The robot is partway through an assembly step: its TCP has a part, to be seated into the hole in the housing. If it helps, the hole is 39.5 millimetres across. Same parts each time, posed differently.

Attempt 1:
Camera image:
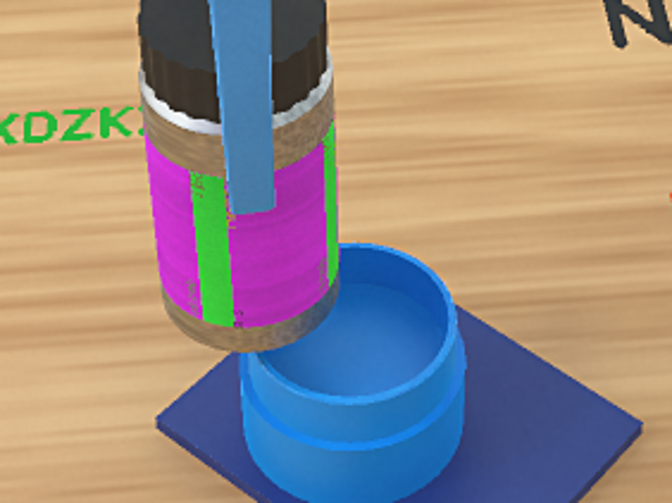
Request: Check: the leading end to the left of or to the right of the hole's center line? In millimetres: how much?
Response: Left, 20 mm
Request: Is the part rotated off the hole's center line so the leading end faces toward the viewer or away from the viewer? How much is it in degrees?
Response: Toward, 1.2°
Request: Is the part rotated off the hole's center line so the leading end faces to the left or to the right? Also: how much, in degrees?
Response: Right, 0.2°
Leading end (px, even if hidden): (251, 291)

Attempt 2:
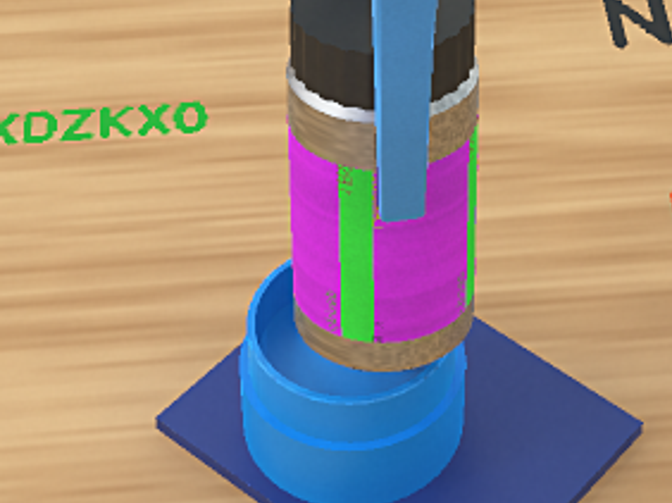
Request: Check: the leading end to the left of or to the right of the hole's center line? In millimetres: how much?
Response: Right, 6 mm
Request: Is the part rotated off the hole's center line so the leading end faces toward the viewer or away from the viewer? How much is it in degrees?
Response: Toward, 9.3°
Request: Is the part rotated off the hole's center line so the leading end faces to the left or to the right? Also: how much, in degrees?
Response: Left, 0.1°
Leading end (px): (384, 319)

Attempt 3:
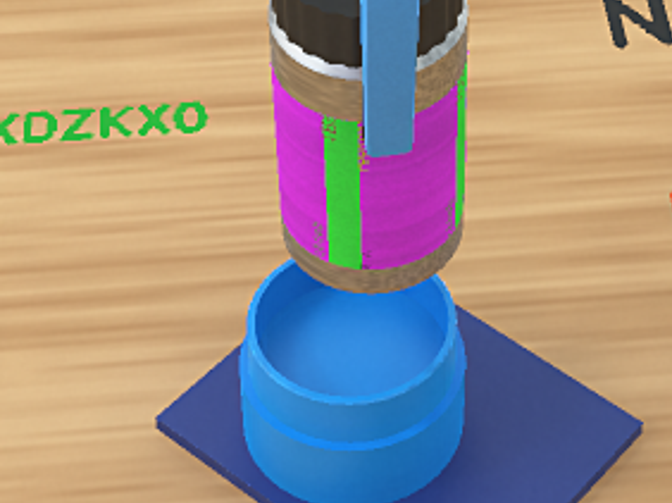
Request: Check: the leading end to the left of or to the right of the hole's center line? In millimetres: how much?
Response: Right, 5 mm
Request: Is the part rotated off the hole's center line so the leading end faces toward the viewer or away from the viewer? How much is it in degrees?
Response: Away, 2.5°
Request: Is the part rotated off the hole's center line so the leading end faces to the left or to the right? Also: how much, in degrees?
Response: Right, 0.5°
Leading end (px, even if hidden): (373, 229)

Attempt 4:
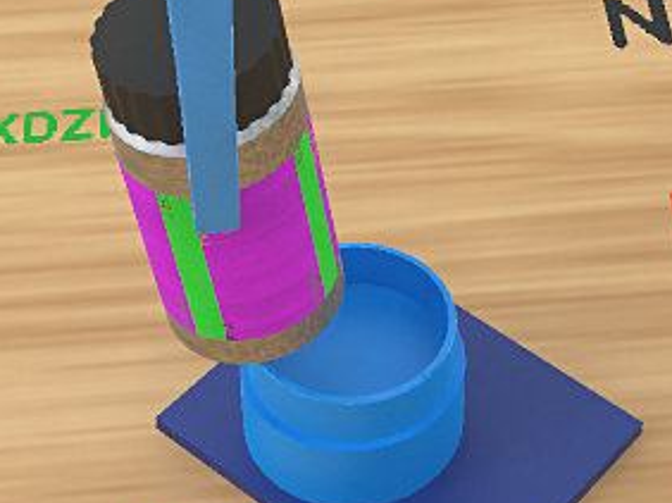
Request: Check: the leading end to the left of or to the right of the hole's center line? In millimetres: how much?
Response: Left, 19 mm
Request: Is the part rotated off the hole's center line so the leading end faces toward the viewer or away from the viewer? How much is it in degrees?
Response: Away, 1.1°
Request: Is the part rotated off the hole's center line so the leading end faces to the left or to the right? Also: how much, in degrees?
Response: Right, 7.3°
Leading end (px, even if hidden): (257, 297)

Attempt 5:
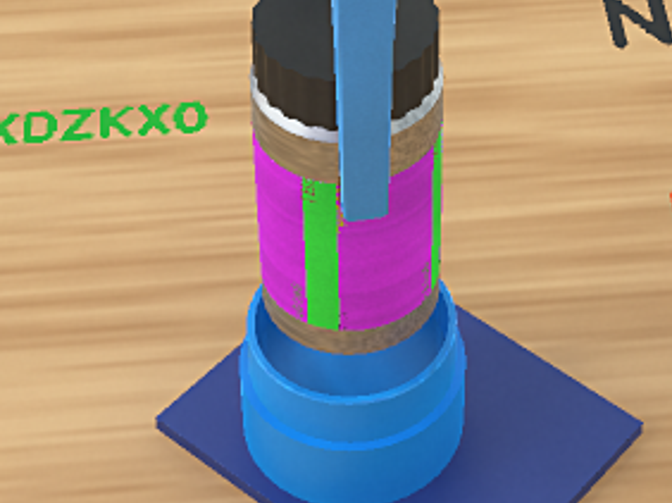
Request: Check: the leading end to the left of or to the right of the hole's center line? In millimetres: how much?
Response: 0 mm
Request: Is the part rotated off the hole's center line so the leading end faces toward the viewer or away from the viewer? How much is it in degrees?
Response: 0.0°
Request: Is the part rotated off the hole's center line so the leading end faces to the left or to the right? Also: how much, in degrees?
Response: 0.0°
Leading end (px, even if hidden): (351, 292)

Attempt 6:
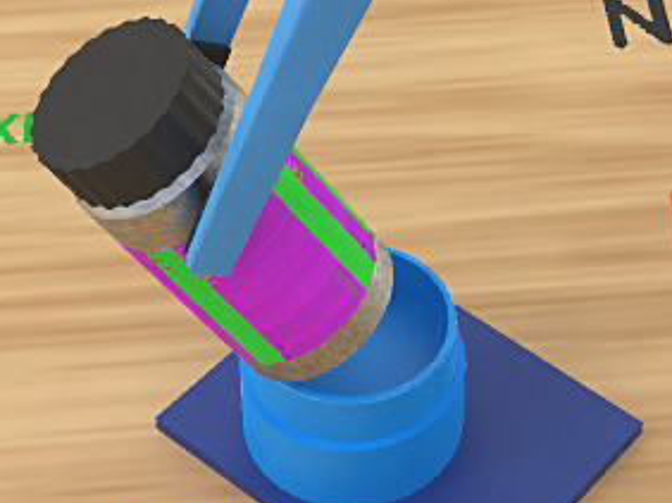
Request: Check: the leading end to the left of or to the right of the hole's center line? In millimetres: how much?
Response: Left, 6 mm
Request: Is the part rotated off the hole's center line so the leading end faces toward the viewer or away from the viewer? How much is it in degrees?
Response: Away, 3.0°
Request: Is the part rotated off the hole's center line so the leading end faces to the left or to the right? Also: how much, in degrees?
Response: Right, 29.6°
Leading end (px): (320, 308)

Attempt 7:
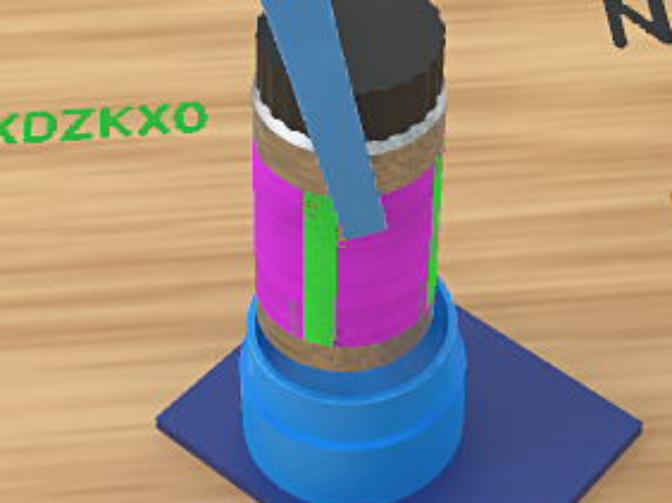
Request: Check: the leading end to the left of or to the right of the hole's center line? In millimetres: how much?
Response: Left, 1 mm
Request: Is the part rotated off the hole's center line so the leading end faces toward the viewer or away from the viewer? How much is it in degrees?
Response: Toward, 0.9°
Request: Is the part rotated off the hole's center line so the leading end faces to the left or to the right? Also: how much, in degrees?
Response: Left, 1.7°
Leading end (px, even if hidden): (344, 309)

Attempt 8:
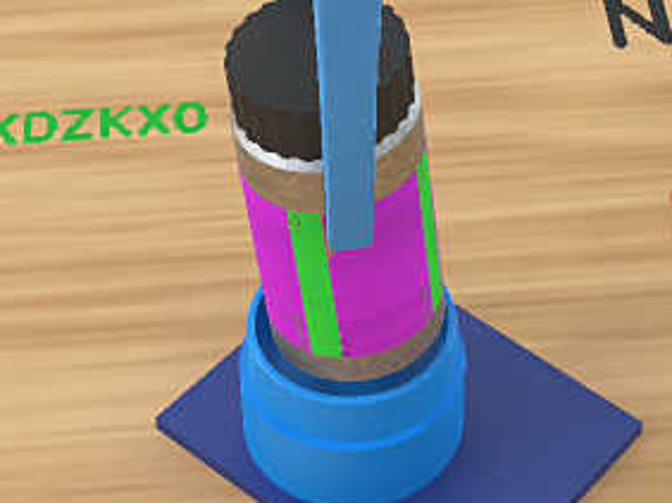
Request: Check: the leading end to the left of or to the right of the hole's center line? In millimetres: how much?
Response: Right, 1 mm
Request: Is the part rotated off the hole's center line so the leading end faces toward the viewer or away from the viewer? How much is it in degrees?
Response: Toward, 0.8°
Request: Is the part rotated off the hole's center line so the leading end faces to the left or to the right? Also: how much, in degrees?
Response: Right, 5.3°
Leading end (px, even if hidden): (358, 318)
